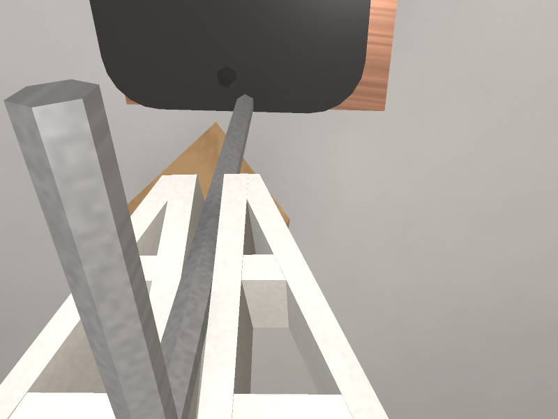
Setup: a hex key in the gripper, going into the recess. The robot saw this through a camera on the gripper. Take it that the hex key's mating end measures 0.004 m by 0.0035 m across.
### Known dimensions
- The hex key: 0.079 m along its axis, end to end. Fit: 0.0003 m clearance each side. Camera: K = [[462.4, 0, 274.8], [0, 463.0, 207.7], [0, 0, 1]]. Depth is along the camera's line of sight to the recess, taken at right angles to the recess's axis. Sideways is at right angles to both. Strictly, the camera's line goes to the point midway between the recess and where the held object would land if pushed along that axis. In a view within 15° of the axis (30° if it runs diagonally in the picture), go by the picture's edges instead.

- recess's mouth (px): (227, 77)
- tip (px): (245, 102)
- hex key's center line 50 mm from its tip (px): (210, 236)
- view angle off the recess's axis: 20°
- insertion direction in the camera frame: [0.12, -0.53, 0.84]
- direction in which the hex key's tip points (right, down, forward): [0.03, -0.53, 0.85]

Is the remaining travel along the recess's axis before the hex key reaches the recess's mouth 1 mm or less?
yes
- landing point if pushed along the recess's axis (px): (245, 102)
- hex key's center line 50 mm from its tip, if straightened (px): (177, 236)

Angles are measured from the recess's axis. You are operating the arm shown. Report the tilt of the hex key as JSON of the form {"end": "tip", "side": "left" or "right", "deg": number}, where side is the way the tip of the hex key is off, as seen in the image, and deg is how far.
{"end": "tip", "side": "left", "deg": 4}

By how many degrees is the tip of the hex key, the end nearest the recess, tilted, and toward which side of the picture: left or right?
4° to the left

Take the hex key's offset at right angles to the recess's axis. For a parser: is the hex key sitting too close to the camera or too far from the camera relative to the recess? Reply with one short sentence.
It is too far from the camera.

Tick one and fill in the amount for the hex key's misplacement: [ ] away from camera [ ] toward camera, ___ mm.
Away from camera, 2.4 mm

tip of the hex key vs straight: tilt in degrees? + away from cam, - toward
+3°

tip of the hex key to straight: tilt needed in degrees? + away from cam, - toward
-3°
